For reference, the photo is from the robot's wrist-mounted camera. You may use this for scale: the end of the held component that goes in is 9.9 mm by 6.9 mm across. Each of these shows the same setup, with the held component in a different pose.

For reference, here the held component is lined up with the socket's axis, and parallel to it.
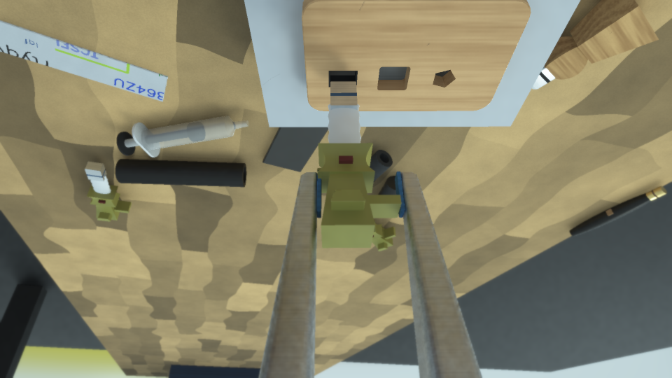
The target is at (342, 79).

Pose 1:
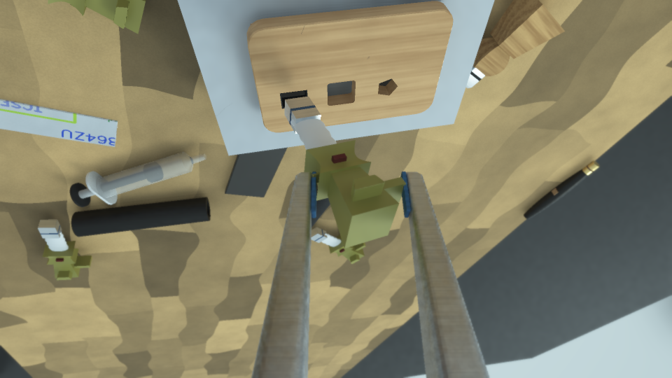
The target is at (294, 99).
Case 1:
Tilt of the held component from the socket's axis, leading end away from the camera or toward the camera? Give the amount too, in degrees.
Away, 3°

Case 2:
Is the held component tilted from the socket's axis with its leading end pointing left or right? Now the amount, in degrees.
Left, 13°

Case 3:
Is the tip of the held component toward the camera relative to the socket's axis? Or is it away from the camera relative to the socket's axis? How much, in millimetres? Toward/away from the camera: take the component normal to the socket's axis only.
Toward, 4.9 mm
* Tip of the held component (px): (296, 104)
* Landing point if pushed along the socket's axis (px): (293, 90)
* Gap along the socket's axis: 9.0 mm

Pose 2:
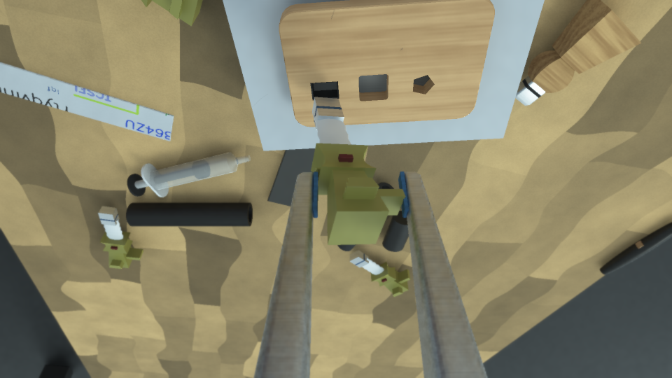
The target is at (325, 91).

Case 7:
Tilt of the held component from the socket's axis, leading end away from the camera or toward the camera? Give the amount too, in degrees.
Away, 1°

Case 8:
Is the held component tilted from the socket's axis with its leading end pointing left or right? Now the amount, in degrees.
Left, 10°

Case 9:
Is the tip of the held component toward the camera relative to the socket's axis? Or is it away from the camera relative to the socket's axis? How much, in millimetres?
Away, 1.6 mm
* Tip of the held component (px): (325, 104)
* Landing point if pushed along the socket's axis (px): (325, 94)
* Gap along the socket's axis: 7.5 mm

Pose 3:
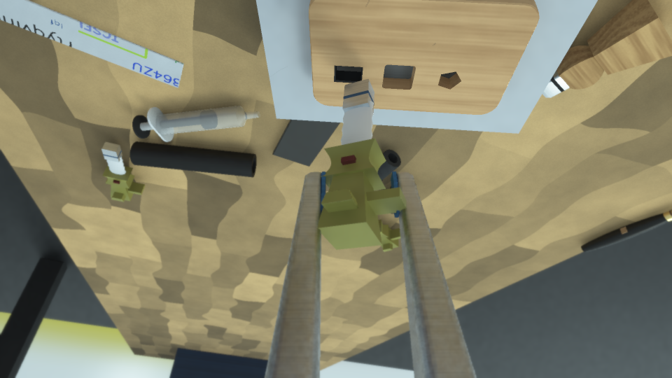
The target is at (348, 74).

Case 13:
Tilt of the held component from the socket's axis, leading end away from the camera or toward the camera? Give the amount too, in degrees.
0°

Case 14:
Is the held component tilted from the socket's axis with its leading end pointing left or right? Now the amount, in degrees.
0°
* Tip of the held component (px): (359, 87)
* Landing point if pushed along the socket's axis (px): (360, 75)
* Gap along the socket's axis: 7.2 mm

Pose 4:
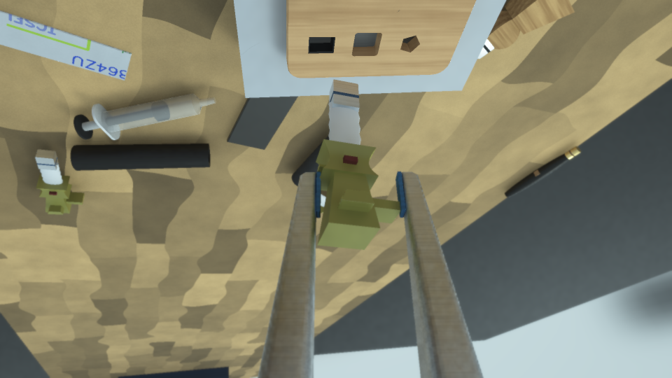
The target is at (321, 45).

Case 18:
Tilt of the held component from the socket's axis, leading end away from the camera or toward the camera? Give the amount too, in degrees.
Away, 2°

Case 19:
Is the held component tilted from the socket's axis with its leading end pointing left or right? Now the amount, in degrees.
Right, 8°

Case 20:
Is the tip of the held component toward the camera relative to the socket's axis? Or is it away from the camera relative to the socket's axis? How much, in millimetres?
Toward, 1.2 mm
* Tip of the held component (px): (343, 87)
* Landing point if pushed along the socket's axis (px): (332, 40)
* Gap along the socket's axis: 29.2 mm

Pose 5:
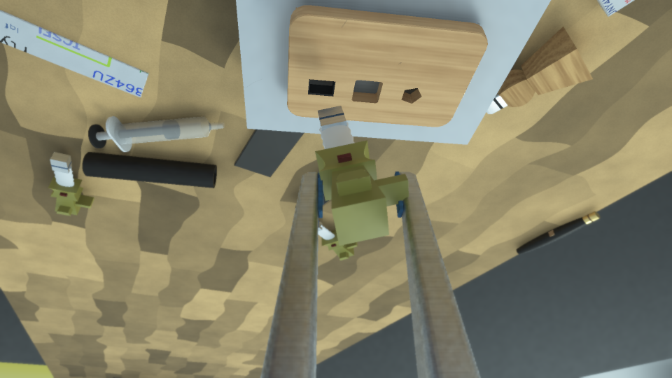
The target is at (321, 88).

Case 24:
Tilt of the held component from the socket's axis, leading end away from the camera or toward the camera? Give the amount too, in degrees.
Away, 15°

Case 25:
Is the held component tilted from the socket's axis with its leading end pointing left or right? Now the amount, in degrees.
Left, 8°

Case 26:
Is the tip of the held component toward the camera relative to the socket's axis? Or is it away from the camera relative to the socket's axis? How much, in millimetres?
Away, 0.9 mm
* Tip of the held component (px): (330, 114)
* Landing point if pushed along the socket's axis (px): (330, 89)
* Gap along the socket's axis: 15.8 mm

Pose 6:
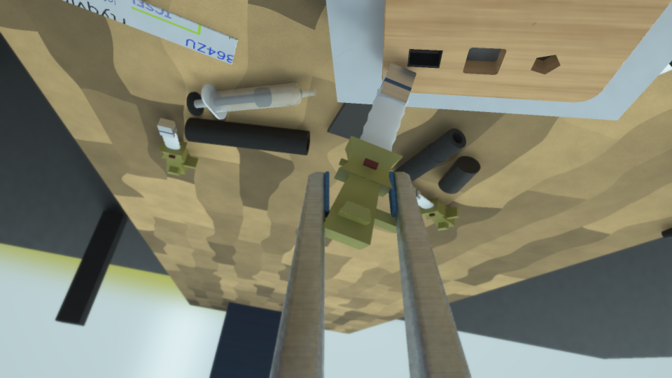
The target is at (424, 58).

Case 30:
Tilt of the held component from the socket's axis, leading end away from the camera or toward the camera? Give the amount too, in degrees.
Toward, 7°

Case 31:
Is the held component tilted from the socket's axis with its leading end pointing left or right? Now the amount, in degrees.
Right, 12°

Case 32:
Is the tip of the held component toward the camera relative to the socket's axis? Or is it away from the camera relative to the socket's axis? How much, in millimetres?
Away, 4.7 mm
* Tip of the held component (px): (401, 72)
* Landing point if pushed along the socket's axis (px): (401, 67)
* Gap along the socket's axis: 2.2 mm
